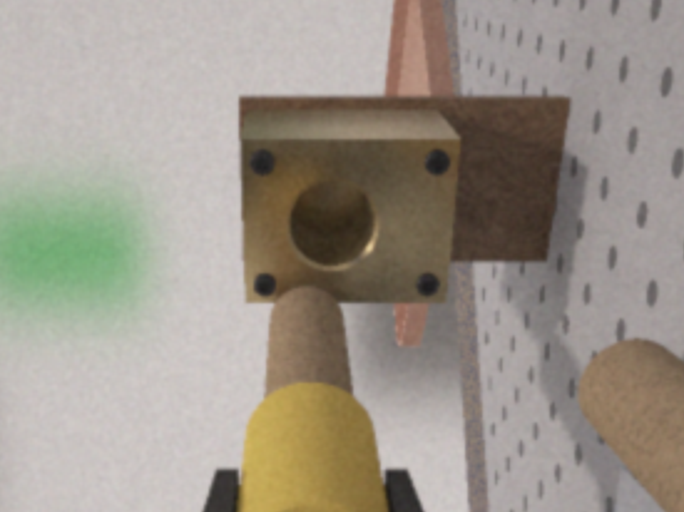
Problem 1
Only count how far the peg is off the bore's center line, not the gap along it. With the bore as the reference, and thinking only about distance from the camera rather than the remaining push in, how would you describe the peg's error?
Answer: Further from the camera than the target
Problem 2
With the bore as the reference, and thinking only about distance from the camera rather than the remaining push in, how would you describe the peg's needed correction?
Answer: Closer to the camera
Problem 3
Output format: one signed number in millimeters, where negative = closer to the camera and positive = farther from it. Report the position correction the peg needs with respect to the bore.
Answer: -24.8
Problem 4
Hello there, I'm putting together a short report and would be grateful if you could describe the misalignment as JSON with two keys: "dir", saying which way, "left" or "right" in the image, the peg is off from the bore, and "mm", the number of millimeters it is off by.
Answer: {"dir": "left", "mm": 8.8}
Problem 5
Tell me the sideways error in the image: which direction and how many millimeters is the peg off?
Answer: Left, 8.8 mm
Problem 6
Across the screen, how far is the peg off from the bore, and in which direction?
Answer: 8.8 mm to the left
